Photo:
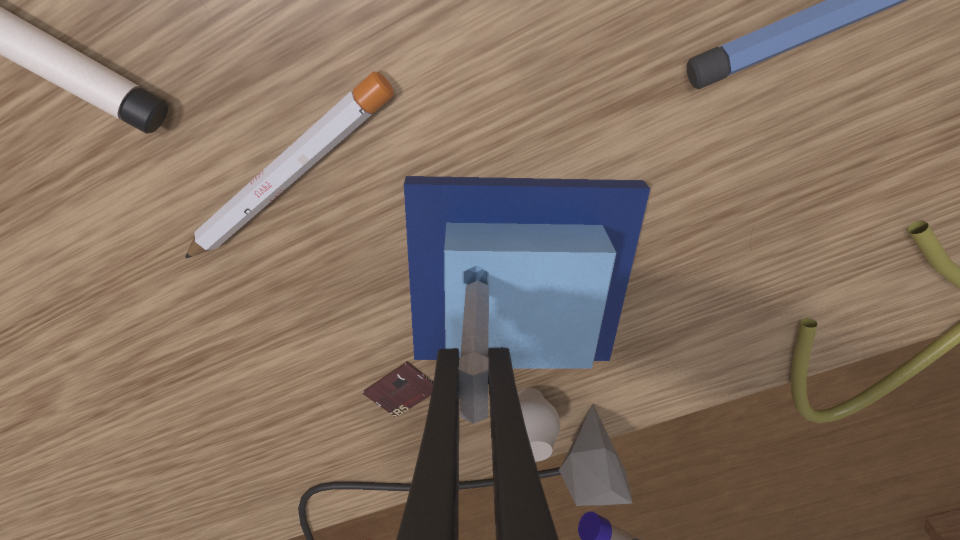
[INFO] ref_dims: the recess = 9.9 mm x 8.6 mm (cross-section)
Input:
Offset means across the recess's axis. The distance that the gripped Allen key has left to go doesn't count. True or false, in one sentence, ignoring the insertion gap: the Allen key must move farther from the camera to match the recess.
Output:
False, it must not move farther from the camera.
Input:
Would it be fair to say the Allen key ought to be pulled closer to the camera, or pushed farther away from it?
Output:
pulled
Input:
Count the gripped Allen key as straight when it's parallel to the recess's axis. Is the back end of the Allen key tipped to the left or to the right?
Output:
left
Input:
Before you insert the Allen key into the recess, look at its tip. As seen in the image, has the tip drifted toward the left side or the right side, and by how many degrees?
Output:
The right side, 2 degrees
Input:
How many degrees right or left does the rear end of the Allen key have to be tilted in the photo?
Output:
2° right.
